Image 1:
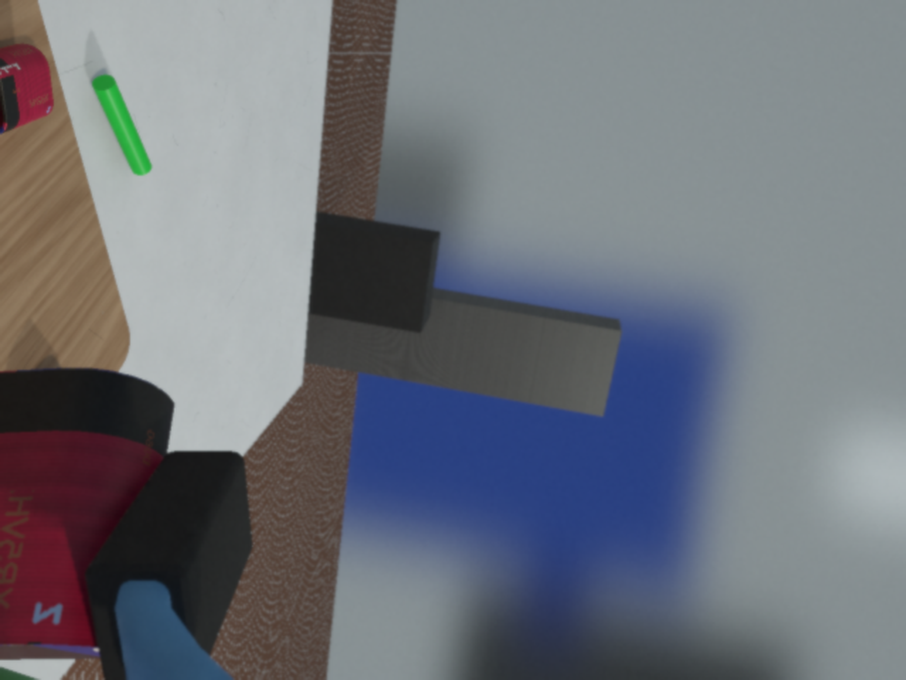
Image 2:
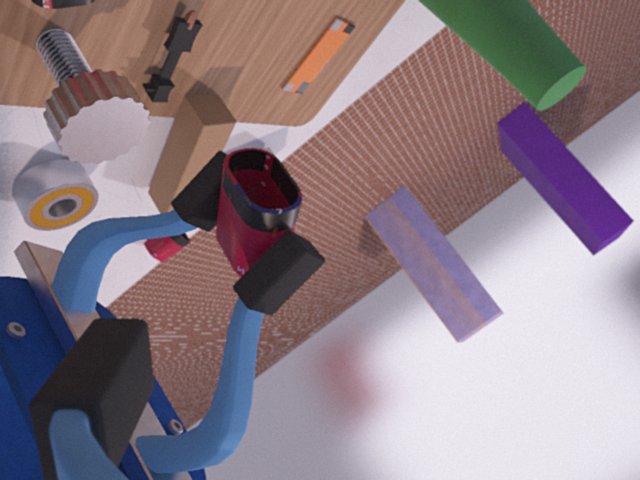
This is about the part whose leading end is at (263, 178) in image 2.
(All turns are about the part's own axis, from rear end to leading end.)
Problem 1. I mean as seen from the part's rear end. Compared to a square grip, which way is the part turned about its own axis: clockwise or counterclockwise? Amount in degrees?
Counterclockwise, 7°
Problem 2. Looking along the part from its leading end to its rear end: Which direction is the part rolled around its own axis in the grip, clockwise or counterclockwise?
Clockwise
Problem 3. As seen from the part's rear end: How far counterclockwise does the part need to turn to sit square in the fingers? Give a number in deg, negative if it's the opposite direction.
-7
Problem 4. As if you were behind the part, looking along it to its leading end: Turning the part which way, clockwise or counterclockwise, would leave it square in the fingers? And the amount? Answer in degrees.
Clockwise, 7°
